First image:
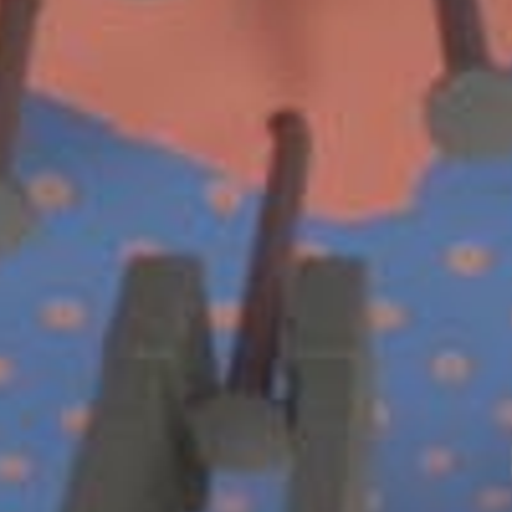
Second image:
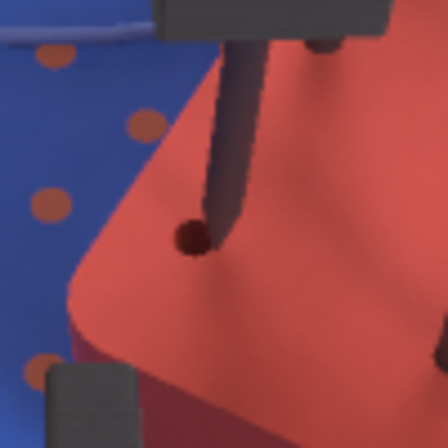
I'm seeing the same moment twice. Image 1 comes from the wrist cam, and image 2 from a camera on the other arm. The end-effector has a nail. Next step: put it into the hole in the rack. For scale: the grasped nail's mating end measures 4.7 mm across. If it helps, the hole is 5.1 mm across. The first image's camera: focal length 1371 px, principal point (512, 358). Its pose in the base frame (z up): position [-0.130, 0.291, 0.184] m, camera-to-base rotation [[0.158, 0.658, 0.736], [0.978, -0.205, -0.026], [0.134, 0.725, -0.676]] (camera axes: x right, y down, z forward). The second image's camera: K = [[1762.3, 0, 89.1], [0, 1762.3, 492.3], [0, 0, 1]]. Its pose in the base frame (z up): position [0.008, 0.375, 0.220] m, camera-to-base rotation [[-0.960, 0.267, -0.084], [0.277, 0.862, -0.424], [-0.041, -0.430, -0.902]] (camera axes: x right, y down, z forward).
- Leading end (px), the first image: (299, 110)
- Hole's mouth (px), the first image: (285, 125)
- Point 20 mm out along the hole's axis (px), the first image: (289, 234)
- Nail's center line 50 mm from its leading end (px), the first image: (249, 392)
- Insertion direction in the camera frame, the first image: [-0.13, -0.72, 0.68]
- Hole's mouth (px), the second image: (194, 238)
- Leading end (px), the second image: (215, 248)
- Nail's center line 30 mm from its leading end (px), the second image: (245, 56)
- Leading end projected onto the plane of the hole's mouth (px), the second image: (215, 249)
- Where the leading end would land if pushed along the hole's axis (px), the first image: (299, 109)
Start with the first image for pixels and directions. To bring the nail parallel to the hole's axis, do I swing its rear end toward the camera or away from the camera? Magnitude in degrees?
Away, 5°
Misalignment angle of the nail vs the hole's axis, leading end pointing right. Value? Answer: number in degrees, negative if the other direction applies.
7
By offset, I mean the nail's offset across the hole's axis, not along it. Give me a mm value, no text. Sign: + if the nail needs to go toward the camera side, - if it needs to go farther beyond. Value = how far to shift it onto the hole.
-2.4
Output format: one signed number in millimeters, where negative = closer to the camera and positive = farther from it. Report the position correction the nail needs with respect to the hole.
2.4
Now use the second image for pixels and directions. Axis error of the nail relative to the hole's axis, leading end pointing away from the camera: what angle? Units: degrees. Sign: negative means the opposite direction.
-7
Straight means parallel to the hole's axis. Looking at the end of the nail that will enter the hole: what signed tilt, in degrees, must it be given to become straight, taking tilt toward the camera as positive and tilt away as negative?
-7°
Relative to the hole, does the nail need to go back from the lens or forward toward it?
Back from the lens, 1.5 mm.
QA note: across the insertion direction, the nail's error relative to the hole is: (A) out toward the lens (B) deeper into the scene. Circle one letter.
A
